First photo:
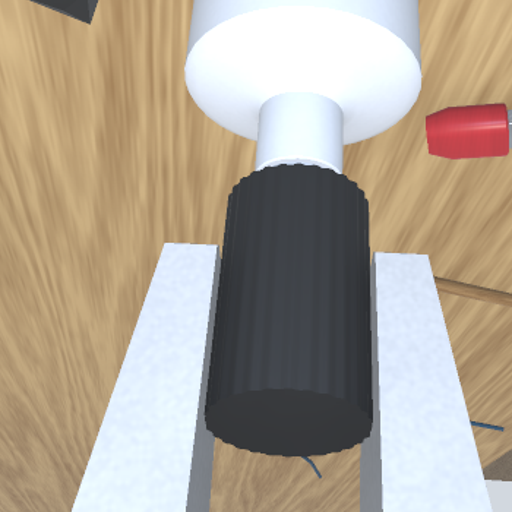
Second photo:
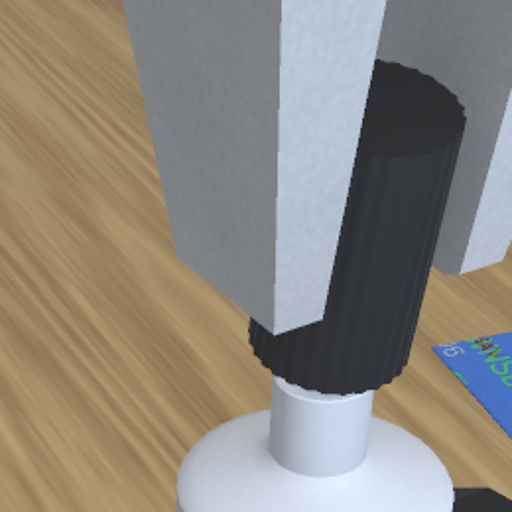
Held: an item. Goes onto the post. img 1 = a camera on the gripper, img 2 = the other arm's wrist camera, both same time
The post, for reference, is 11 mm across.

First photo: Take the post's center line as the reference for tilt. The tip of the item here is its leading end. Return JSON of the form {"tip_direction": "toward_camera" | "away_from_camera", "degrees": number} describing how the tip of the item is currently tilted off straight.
{"tip_direction": "away_from_camera", "degrees": 8}

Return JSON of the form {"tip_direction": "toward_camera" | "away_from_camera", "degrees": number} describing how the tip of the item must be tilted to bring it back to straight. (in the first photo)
{"tip_direction": "toward_camera", "degrees": 8}
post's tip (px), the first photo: (298, 180)
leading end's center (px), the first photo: (298, 207)
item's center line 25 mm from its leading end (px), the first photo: (289, 407)
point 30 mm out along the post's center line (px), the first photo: (287, 428)
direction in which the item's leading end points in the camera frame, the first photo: [0.04, -0.75, 0.66]
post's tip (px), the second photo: (323, 373)
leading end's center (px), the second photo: (328, 342)
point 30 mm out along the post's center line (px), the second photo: (346, 95)
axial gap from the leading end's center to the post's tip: 4 mm
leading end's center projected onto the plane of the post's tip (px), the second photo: (326, 376)
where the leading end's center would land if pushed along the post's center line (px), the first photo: (299, 177)

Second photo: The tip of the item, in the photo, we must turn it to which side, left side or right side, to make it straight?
right

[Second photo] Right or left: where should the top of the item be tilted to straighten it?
left
